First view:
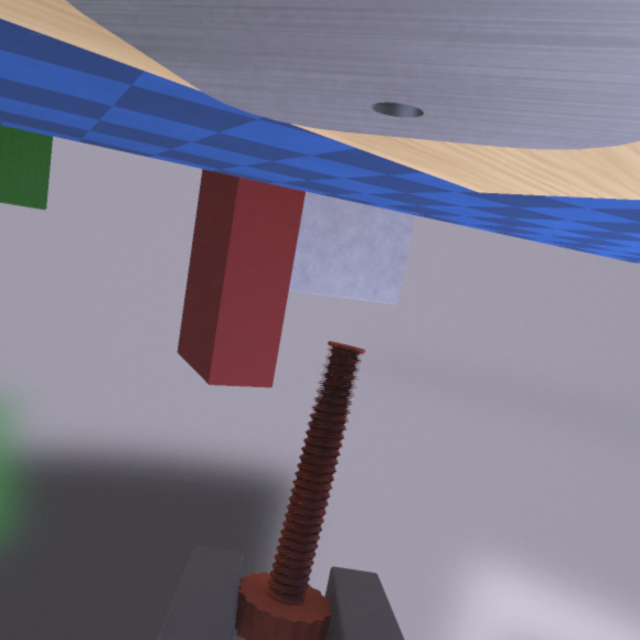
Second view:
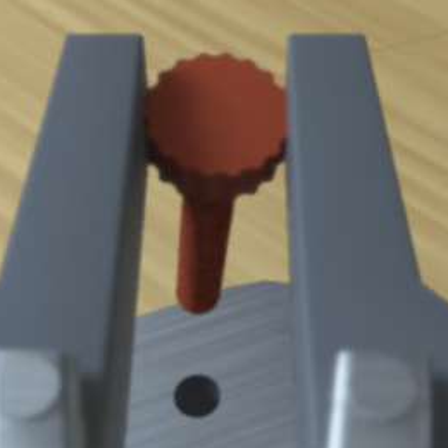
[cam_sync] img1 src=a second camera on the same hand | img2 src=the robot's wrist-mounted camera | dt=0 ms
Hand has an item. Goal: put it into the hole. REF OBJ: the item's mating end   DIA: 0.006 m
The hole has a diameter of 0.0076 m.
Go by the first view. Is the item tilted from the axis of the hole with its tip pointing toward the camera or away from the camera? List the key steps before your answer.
If it were straight, the item would be seen about 99° from end-on
It's seen about 89° from end-on
Its rear end leans 99 - 89 = 10° toward the camera, so its tip points away from the camera
Final answer: Away
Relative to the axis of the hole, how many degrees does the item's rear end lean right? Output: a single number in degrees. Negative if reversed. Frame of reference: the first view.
-3
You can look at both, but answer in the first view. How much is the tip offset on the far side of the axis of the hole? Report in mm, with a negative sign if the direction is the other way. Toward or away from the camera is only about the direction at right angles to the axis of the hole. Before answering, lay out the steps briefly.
The first view: tip at (347, 345), hole at (397, 110)
The second view: tip at (198, 294), hole at (197, 395)
Let g be the gap along the axis, d the offset away from the first view's camera, and s the offset to the right in the first view
s ≈ -0.6 mm
In the first view it looks 32.3 mm out along the axis: 0.97 g + 0.24 d = 32.3
In the second view it looks 12.8 mm out along the axis: 0.48 g + 0.88 d - 0.07 s = 12.8
Solving: g = 34.3 mm, d = -4.2 mm
Final answer: -4.2
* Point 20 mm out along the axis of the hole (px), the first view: (369, 249)
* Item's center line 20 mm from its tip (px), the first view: (314, 476)
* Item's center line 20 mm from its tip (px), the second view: (205, 223)
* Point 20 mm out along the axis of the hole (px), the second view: (193, 327)
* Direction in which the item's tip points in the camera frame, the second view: [-0.08, 0.55, 0.83]
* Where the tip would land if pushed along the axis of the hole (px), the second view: (204, 418)
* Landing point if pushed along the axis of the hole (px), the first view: (394, 102)
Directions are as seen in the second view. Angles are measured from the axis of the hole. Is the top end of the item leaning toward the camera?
Yes
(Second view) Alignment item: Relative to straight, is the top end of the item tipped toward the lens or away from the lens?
The top end is tipped 10° toward the lens.
